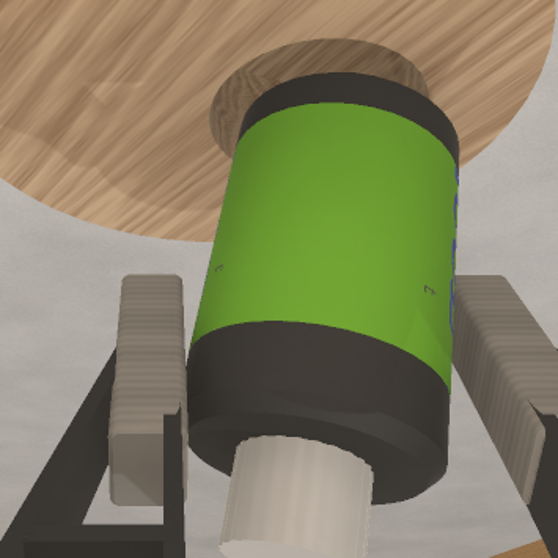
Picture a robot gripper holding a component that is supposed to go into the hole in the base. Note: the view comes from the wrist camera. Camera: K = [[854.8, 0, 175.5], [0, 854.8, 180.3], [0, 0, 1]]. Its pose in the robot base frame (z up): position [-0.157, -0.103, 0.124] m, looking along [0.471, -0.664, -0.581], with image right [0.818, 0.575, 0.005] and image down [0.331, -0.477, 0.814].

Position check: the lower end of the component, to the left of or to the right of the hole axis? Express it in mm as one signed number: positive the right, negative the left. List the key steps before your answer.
Leading end at (347, 138), hole at (317, 116)
Gap along the axis ≈ 3.8 mm
Pushed straight in, it lands at (344, 119)
Its miss has a component of 26.5 px to the right
Scale that way ≈ 6.3 px/mm
Offset = 26.5 / 6.3 = 4.2 mm
Final answer: 4.2
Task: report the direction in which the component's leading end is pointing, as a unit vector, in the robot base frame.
[0.18, 0.13, -0.97]
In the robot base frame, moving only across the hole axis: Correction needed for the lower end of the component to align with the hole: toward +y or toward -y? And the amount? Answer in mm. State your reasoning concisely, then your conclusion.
Move to the right ≈ -4.2 mm, along [0.66, 0.75, 0.00]
Move away from the viewer ≈ -2.0 mm, along [0.75, -0.66, 0.00]
y: -4.2 × 0.75 + -2.0 × -0.66 = -1.8 mm
Final answer: 1.8 mm -y
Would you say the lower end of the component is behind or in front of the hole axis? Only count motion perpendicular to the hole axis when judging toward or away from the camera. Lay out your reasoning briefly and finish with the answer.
Leading end at (347, 138), hole at (317, 116)
Gap along the axis ≈ 3.8 mm
Pushed straight in, it lands at (344, 119)
Its miss has a component of 7.9 px away from the viewer
Scale that way ≈ 3.89 px/mm
Offset = 7.9 / 3.89 = 2.0 mm
Final answer: behind
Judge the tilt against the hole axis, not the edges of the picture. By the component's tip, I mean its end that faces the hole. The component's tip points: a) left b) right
b
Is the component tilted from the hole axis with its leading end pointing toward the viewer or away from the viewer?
away
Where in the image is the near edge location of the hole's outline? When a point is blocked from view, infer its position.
(305, 40)
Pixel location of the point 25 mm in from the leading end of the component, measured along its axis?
(329, 271)
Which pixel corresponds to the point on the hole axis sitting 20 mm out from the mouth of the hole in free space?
(331, 220)
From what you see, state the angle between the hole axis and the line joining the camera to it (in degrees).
51
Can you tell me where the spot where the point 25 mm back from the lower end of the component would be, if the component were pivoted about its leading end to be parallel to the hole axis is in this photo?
(369, 275)
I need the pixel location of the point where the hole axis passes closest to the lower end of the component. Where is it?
(320, 134)
